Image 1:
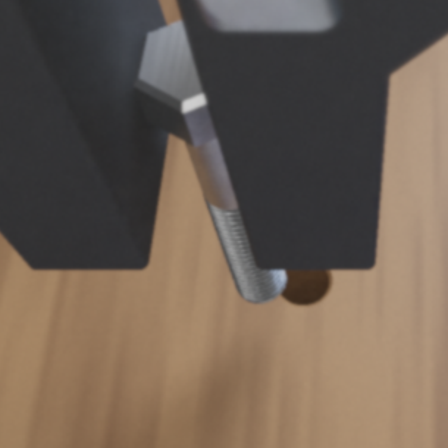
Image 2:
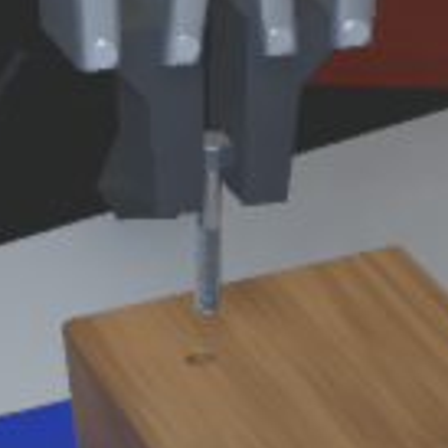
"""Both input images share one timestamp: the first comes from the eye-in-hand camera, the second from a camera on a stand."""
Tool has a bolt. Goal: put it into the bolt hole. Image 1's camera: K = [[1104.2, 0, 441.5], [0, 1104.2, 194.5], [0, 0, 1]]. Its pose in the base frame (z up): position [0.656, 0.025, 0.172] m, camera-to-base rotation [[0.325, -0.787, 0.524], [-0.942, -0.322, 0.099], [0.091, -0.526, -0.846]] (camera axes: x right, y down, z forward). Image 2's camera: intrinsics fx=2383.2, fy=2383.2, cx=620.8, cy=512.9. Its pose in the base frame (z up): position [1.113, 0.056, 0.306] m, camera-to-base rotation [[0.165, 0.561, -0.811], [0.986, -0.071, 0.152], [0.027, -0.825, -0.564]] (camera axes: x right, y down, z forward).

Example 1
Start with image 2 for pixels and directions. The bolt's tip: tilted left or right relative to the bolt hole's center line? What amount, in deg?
5° left
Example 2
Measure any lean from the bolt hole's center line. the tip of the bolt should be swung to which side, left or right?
right
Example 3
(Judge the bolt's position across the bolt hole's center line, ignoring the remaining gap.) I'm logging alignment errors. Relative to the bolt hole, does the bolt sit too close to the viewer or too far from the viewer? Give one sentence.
It sits too far from the viewer.
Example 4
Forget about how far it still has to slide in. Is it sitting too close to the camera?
No
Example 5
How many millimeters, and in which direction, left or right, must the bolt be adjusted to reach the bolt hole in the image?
2.1 mm, left
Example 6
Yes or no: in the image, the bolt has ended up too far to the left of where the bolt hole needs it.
No
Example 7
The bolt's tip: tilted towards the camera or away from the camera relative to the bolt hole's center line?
towards
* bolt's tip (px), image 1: (261, 282)
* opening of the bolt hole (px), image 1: (303, 280)
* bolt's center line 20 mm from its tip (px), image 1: (227, 172)
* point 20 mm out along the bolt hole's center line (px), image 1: (299, 179)
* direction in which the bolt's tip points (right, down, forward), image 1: [0.00, 0.52, 0.85]
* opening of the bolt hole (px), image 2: (200, 357)
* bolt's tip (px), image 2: (207, 307)
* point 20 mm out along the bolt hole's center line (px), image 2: (193, 267)
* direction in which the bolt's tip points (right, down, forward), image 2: [-0.10, 0.85, 0.52]
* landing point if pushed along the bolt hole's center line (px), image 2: (210, 343)
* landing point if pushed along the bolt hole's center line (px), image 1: (264, 318)
